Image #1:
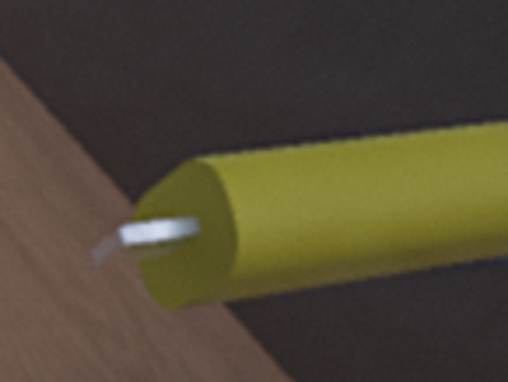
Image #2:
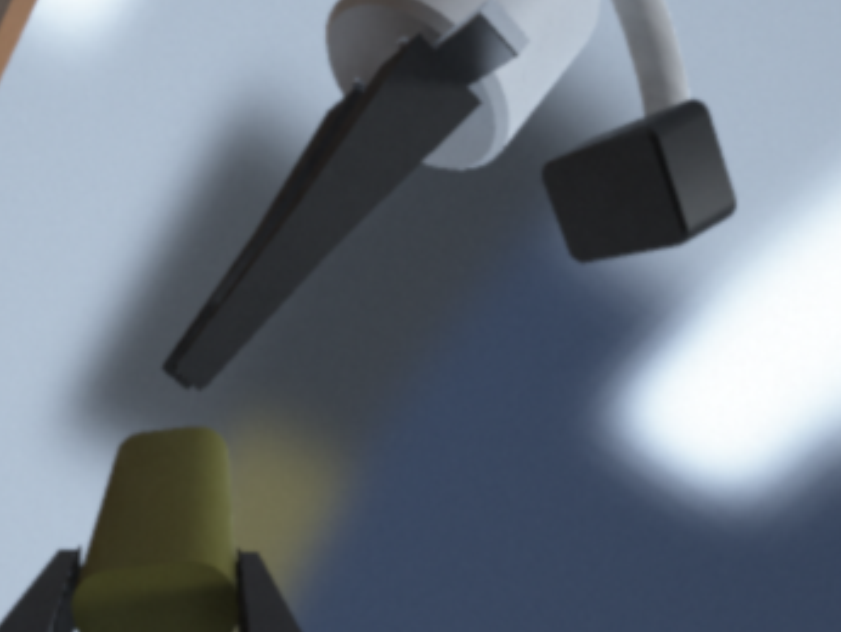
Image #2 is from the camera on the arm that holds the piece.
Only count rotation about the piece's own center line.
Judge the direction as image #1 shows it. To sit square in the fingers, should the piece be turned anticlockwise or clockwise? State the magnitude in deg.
8° anticlockwise

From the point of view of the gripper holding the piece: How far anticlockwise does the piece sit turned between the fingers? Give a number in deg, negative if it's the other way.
8
